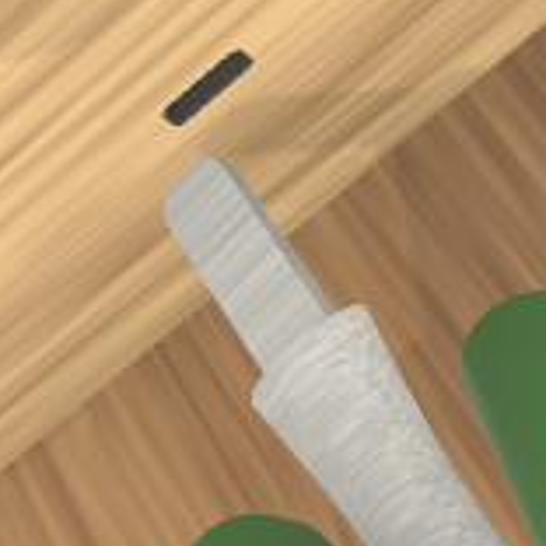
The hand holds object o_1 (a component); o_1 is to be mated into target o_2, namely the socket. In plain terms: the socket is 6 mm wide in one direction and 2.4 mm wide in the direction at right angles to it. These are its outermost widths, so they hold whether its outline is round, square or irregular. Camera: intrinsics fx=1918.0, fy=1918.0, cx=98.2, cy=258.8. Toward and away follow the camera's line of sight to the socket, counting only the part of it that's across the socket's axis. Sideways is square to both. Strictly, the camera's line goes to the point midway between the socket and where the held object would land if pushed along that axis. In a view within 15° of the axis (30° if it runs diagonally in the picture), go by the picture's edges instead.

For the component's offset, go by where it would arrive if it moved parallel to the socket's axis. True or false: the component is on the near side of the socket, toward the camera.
False
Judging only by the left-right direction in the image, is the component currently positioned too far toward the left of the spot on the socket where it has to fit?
Yes
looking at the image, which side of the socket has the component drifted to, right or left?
left
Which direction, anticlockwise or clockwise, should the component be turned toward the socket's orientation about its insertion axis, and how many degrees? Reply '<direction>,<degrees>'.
clockwise,12
